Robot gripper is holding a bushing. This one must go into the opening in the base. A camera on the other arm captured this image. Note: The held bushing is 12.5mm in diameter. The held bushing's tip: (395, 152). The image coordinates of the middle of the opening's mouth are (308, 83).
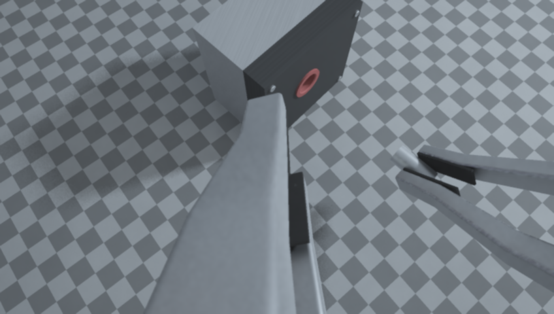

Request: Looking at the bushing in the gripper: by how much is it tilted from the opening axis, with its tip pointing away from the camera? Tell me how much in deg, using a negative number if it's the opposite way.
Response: 0.0
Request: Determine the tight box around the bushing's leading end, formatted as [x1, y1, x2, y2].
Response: [389, 145, 402, 160]
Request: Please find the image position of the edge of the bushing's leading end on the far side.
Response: (396, 153)
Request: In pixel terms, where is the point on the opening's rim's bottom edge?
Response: (301, 92)
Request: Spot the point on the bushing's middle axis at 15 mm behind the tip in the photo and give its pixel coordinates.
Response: (415, 168)
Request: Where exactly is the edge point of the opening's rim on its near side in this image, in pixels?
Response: (305, 81)
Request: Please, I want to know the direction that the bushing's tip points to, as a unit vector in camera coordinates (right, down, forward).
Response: [-0.72, -0.65, 0.26]
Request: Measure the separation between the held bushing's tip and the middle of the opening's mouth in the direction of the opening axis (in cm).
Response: 7.5 cm
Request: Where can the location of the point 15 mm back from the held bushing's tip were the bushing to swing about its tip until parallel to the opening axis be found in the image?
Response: (415, 168)
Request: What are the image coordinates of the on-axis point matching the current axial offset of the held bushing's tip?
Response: (395, 153)
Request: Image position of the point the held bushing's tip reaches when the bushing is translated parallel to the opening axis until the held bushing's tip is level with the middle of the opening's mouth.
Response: (308, 82)
